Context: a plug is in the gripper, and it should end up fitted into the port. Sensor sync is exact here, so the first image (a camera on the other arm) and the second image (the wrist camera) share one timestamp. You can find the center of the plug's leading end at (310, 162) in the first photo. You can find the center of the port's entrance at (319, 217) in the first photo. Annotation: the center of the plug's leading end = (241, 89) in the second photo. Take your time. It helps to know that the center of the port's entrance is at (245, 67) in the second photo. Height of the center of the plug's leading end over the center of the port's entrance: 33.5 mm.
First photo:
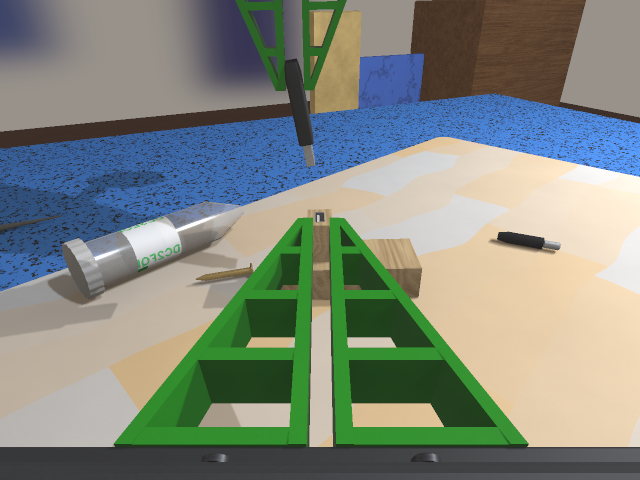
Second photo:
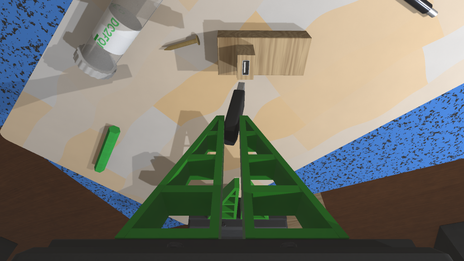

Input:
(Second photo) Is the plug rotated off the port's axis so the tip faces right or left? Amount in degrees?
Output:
10° right
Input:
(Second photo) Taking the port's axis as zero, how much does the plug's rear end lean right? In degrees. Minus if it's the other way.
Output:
-10
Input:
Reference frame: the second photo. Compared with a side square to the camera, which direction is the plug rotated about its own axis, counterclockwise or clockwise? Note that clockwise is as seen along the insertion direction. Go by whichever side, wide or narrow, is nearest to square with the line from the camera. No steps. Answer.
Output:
Counterclockwise
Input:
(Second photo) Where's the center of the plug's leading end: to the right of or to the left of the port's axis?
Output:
Left
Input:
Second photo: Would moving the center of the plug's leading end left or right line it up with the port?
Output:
Right
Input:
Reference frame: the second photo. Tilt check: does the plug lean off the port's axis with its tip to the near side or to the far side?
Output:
Near side
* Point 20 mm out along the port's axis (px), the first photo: (319, 184)
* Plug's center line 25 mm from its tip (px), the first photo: (301, 116)
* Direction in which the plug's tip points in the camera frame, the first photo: [0.17, 0.83, 0.53]
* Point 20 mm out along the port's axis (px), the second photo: (246, 79)
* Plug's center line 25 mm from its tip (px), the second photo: (236, 109)
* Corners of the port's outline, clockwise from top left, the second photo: (243, 60), (249, 60), (248, 74), (242, 74)
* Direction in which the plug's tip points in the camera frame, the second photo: [0.17, -0.67, 0.72]
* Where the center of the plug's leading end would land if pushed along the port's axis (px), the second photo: (240, 69)
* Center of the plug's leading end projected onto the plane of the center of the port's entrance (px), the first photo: (311, 218)
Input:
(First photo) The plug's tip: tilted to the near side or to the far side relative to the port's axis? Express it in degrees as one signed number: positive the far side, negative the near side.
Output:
3
